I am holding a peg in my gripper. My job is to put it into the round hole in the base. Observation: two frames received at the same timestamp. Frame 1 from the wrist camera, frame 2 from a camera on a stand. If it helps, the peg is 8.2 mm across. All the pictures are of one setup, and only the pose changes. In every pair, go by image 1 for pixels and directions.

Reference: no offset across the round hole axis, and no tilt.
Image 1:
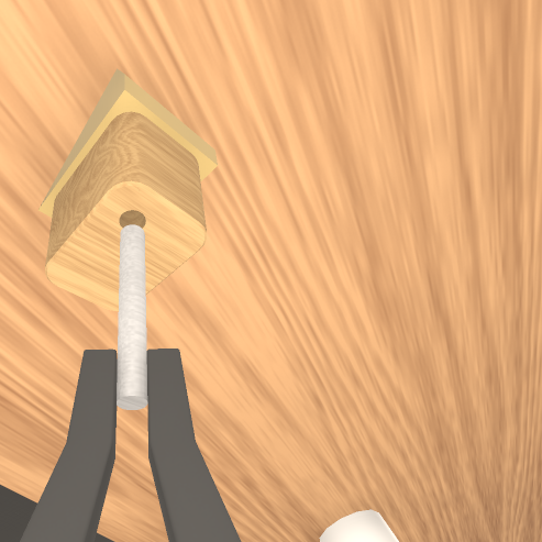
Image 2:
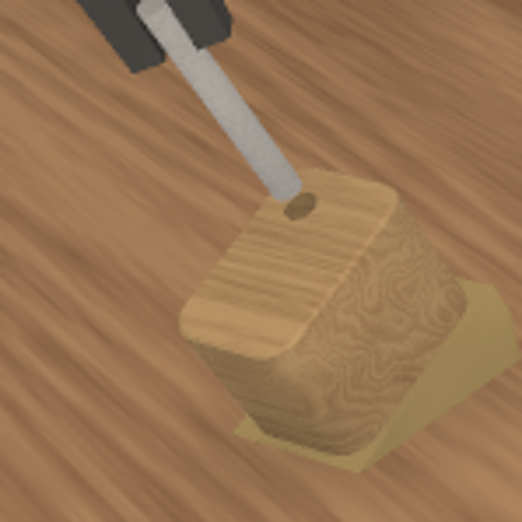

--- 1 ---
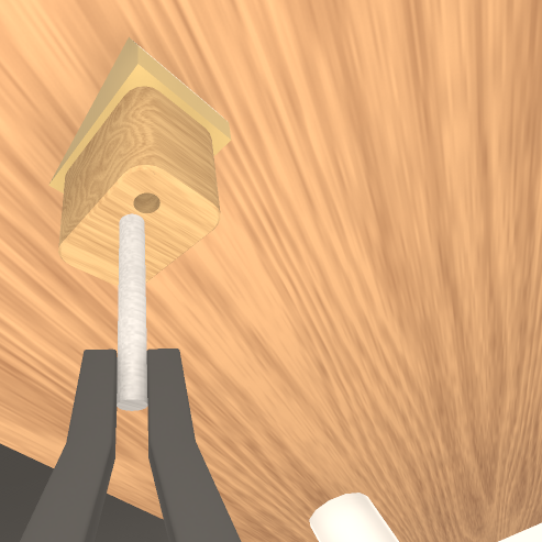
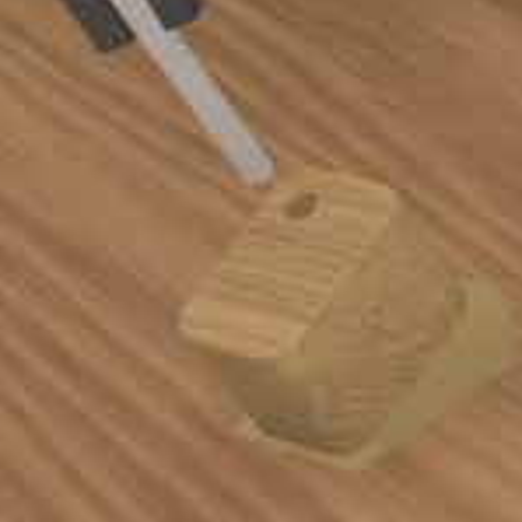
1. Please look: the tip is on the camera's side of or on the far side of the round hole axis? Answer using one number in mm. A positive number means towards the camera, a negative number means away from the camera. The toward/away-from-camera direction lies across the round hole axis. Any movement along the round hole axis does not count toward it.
3.0
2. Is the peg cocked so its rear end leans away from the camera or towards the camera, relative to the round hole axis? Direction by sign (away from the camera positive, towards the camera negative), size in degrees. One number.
0.0
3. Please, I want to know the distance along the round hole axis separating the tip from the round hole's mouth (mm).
11.9
